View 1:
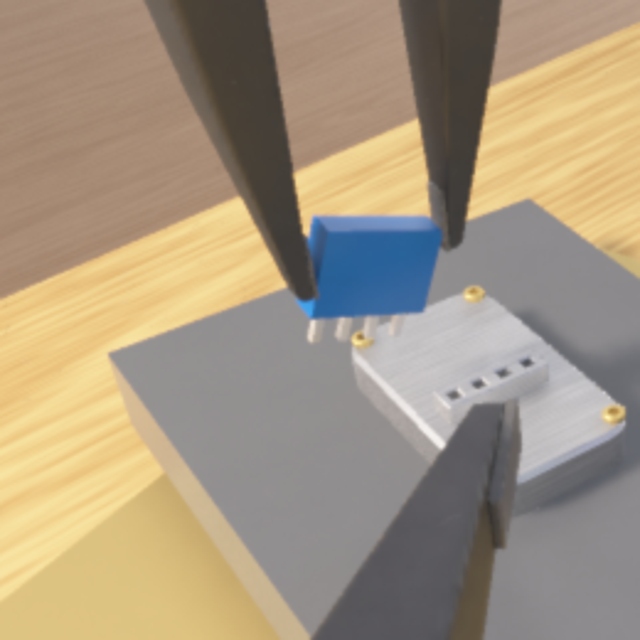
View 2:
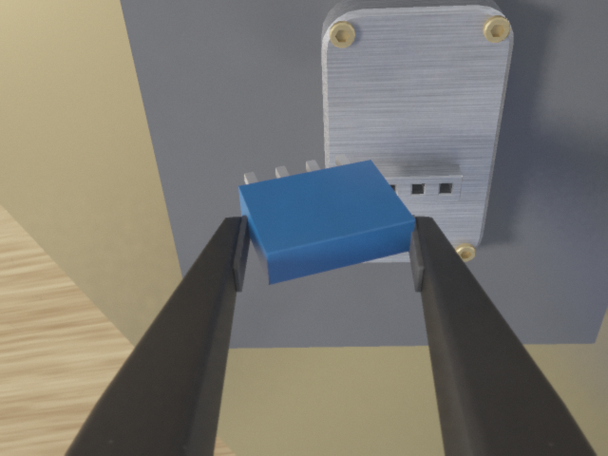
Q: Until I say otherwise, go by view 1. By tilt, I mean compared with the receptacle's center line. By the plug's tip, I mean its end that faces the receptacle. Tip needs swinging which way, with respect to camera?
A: Away from the camera.

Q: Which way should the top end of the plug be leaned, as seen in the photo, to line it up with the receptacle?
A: Left

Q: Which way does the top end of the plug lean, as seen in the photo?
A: Right

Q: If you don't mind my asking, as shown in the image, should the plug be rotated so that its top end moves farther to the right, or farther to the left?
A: Its top end should move 19° farther to the left.

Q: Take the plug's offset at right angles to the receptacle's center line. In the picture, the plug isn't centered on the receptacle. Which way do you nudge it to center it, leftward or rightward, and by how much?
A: Rightward, 35.2 mm

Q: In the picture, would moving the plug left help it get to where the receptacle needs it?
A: No
